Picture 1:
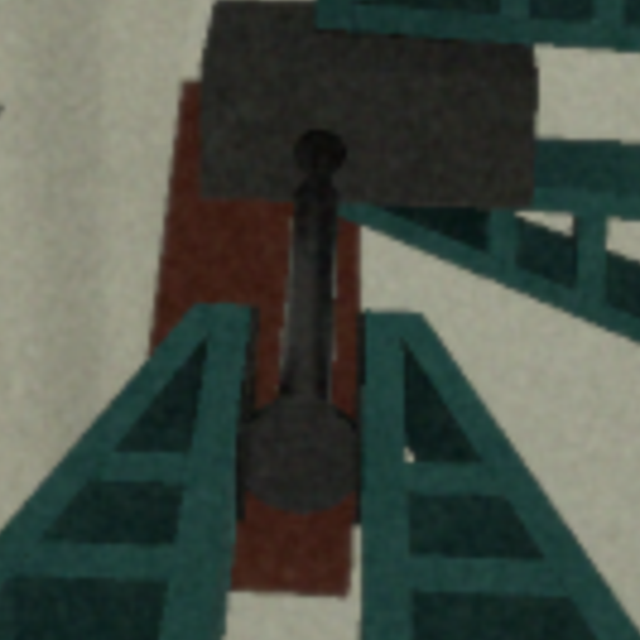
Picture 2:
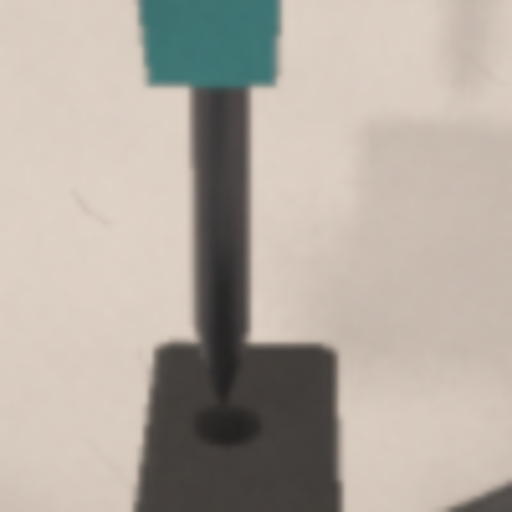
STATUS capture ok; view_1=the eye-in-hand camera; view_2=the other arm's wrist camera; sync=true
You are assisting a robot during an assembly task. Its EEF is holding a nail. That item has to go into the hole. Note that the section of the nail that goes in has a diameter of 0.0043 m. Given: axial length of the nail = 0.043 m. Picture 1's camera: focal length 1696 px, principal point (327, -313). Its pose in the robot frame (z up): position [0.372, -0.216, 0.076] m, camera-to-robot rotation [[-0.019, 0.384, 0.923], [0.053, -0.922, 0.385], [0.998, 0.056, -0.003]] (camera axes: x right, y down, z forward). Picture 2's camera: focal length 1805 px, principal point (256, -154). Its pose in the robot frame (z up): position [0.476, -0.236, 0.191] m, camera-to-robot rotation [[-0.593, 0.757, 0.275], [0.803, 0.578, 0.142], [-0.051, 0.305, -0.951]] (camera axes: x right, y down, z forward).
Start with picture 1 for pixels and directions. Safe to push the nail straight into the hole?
Yes. It's lined up and straight, so guide it straight in.

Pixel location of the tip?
(318, 165)

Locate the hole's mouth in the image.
(319, 152)

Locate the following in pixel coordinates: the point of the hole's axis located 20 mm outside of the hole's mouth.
(312, 266)

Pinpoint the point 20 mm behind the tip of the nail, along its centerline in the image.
(311, 283)

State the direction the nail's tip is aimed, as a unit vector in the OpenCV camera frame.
[0.03, -0.24, 0.97]

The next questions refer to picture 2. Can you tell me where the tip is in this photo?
(223, 402)

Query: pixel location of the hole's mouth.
(226, 425)

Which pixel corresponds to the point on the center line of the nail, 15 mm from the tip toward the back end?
(221, 220)

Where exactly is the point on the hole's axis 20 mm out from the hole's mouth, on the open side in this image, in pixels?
(226, 180)

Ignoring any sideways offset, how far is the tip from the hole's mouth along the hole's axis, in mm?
1.9 mm

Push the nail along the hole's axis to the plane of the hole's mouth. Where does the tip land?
(223, 424)

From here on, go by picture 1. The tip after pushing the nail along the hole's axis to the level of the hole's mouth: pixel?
(319, 155)
